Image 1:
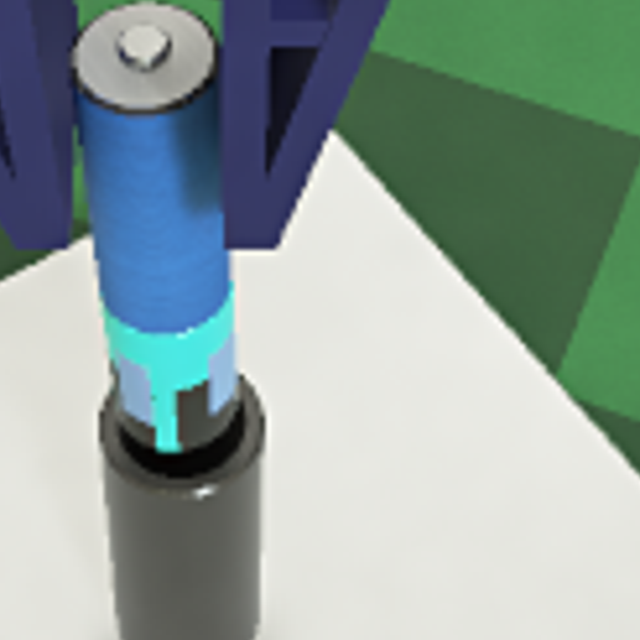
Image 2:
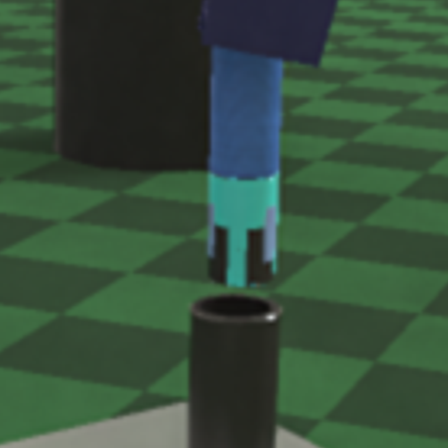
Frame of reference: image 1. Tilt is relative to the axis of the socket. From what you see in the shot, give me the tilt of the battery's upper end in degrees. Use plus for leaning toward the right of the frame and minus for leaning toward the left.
-2°
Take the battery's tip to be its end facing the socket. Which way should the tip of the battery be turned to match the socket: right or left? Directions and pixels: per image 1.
Left
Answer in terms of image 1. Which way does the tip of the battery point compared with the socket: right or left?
Right
